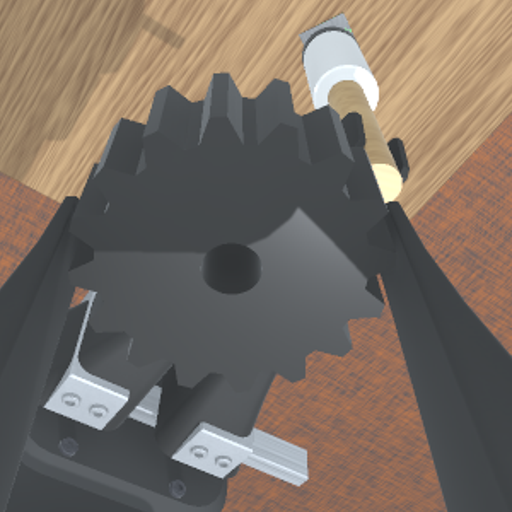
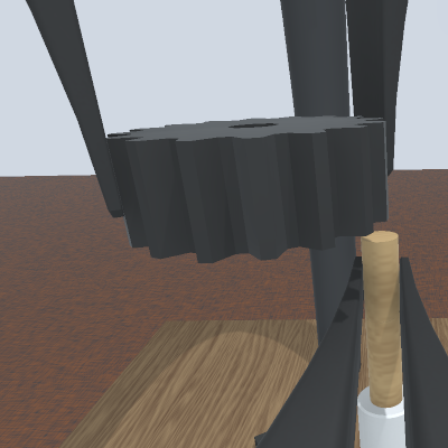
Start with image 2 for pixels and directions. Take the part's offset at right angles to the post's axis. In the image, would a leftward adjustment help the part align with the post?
No
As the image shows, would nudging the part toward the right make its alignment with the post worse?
No
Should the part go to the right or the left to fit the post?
It should go to the right.
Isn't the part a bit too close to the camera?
Yes
